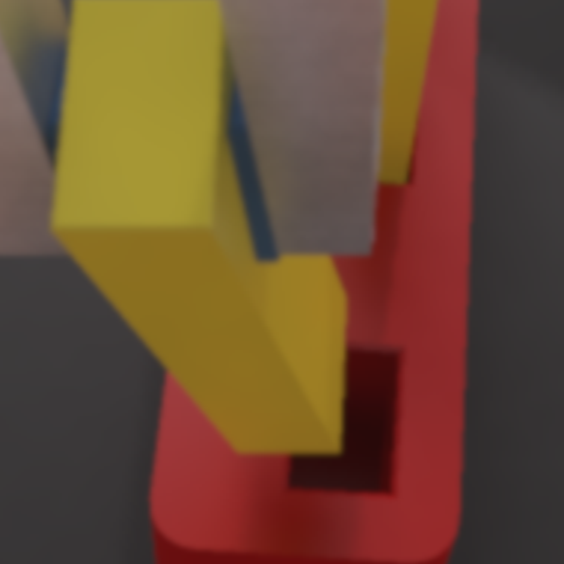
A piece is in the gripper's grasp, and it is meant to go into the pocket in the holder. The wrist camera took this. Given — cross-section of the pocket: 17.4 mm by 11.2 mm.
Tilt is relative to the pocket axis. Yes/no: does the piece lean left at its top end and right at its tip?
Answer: yes
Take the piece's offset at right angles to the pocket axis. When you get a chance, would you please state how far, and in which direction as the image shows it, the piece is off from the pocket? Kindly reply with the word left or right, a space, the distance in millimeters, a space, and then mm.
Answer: left 5.9 mm
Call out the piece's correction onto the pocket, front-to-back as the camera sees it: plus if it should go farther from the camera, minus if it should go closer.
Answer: +1.8 mm
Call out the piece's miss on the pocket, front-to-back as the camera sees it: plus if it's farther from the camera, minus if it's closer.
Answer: -1.8 mm
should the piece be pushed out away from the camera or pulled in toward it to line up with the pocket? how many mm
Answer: pushed out away from the camera, 1.8 mm
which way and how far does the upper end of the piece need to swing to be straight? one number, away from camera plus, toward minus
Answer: +12°
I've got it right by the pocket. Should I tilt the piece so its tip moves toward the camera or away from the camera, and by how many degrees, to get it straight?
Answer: Tip toward the camera, 12°
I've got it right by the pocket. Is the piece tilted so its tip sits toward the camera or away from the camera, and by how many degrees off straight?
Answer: Tip away from the camera, 12°
